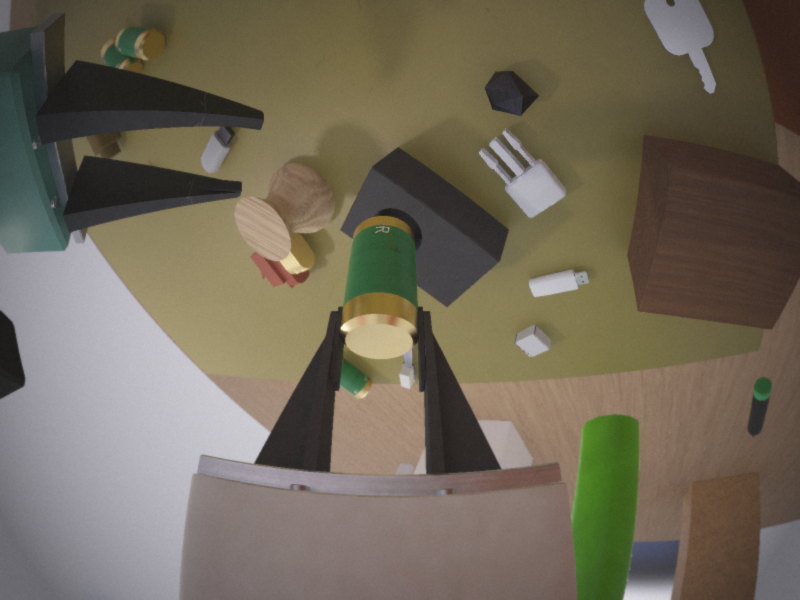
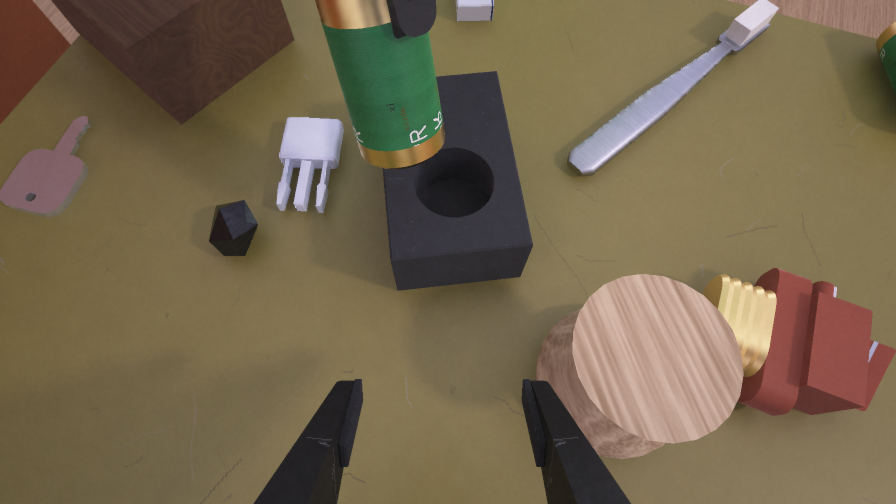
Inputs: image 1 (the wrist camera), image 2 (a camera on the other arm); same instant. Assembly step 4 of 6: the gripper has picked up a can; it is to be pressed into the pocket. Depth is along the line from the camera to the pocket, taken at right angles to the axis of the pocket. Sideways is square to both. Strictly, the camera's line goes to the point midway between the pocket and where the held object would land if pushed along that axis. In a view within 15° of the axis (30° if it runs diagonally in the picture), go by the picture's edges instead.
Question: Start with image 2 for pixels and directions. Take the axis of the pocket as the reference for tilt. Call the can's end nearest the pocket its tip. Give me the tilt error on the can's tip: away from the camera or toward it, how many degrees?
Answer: Toward the camera, 23°
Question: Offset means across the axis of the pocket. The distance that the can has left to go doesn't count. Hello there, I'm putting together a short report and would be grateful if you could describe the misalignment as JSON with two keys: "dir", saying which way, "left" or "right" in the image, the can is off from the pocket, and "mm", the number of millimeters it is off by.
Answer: {"dir": "left", "mm": 15.5}
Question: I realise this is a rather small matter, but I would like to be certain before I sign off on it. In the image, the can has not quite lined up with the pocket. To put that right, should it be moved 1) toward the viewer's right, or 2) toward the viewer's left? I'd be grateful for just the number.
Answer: 1
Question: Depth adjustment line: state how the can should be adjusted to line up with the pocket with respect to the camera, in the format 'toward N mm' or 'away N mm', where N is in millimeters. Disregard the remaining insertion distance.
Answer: away 3.3 mm
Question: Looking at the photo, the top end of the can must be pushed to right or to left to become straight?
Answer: right
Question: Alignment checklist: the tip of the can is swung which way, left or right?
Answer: right
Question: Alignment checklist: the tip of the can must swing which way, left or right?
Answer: left
